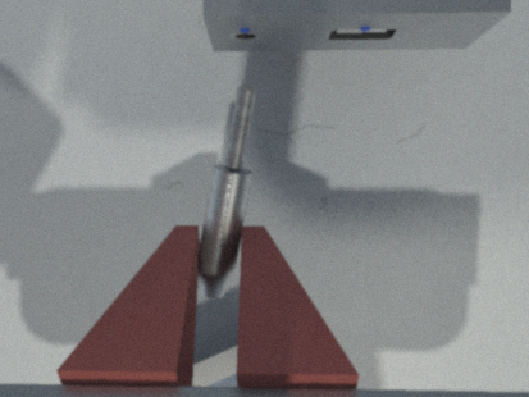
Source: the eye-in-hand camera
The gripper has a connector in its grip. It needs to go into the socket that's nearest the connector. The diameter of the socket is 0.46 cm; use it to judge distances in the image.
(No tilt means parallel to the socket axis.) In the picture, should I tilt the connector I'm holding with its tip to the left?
Yes

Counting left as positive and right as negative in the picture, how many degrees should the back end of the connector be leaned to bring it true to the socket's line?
-10°

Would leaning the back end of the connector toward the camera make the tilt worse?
No
